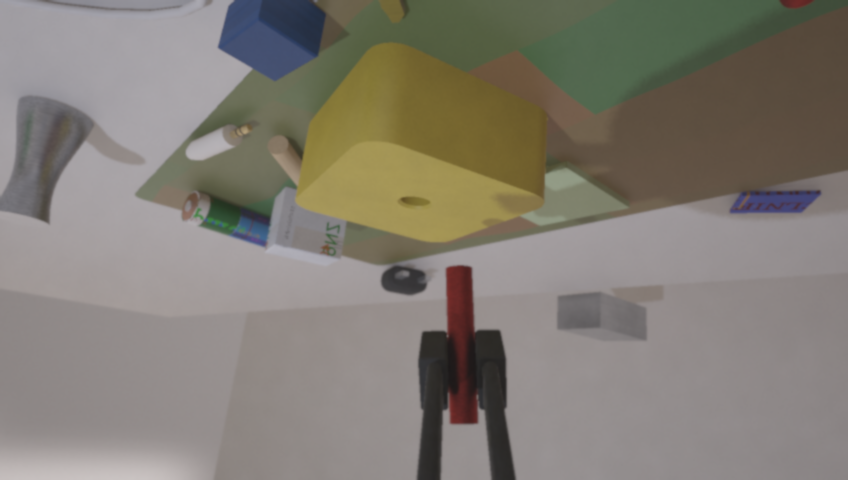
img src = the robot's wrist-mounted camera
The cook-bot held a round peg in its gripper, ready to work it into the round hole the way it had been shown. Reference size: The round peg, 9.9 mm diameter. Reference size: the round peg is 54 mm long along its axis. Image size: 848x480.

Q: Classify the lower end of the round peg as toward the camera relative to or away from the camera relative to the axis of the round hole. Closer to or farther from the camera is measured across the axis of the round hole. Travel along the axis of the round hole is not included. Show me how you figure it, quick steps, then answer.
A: Tip at x=458, y=268, round hole at x=415, y=203
Gap along the axis ≈ 26.3 mm
Pushed straight in, it lands at x=464, y=202
Its miss has a component of 5.8 px toward the camera
Scale that way ≈ 0.91 px/mm
Offset = 5.8 / 0.91 = 6.4 mm
Final answer: Toward
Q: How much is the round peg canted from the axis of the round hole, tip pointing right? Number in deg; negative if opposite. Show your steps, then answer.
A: Tip at x=458, y=268
50 mm back along its center line: x=463, y=410
If it were straight, that would be at x=446, y=409
The difference has a component of 16.8 px right
At about 2.92 px/mm, that's 16.8 / 2.92 = 5.8 mm
Its rear end leans asin(5.8 / 50) = 7° that way, so its tip points left
Final answer: -7
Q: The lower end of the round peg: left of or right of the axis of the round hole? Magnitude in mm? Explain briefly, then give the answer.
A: Tip at x=458, y=268, round hole at x=415, y=203
Gap along the axis ≈ 26.3 mm
Pushed straight in, it lands at x=464, y=202
Its miss has a component of 49.0 px right
Scale that way ≈ 2.55 px/mm
Offset = 49.0 / 2.55 = 19.2 mm
Final answer: Right, 19.2 mm
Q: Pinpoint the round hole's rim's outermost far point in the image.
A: x=415, y=208
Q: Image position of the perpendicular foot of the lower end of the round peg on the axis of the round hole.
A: x=407, y=267
